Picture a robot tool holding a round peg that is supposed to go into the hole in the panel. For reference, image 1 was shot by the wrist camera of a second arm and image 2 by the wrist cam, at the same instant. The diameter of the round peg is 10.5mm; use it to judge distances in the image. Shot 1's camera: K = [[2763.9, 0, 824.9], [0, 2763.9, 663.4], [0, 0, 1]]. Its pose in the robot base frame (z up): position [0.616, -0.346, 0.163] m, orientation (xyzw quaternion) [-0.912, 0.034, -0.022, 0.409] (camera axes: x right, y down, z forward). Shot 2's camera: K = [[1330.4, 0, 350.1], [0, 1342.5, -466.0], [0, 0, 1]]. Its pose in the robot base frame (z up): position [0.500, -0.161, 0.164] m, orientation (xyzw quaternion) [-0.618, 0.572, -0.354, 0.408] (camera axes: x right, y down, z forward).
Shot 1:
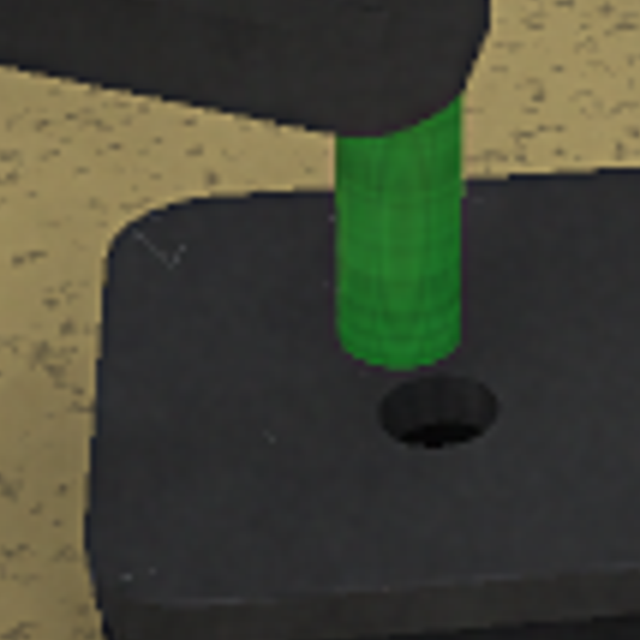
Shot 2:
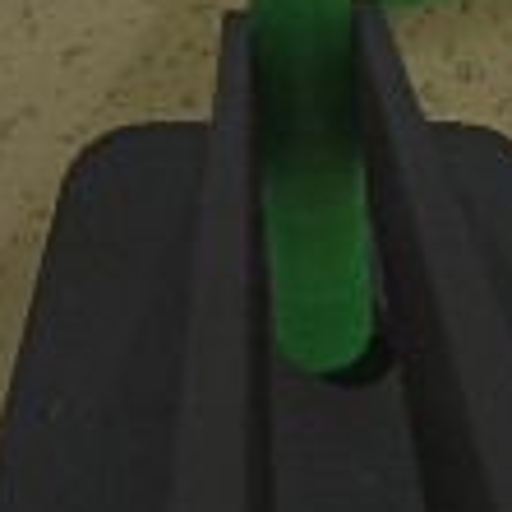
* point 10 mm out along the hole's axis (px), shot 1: (428, 316)
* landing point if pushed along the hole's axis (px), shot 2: (326, 365)
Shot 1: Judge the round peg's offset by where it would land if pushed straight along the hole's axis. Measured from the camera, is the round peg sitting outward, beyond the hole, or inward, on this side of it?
Outward
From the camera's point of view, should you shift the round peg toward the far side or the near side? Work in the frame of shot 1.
The near side
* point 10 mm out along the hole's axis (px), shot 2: (350, 282)
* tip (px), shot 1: (399, 333)
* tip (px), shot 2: (324, 327)
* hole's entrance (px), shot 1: (438, 410)
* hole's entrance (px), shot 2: (352, 342)
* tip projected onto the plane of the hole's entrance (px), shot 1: (405, 393)
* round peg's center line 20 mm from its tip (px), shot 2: (313, 184)
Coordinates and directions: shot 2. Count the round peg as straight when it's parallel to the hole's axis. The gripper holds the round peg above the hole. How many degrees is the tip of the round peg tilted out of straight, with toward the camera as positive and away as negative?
+5°
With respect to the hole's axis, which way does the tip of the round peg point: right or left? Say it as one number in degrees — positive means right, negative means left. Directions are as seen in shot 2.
1
